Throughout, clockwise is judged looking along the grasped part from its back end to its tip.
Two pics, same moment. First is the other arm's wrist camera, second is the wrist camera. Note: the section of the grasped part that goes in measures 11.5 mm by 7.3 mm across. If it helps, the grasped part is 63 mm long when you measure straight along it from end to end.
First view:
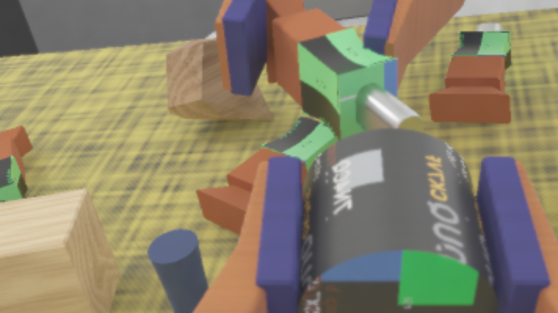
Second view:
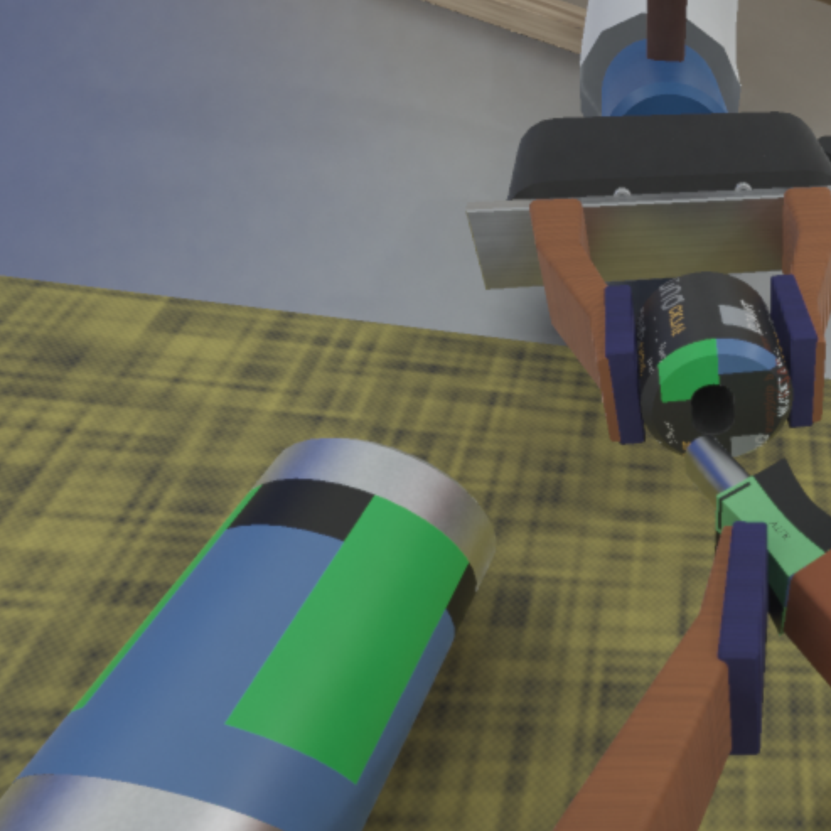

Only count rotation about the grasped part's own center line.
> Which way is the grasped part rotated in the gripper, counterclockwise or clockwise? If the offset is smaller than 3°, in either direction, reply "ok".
clockwise
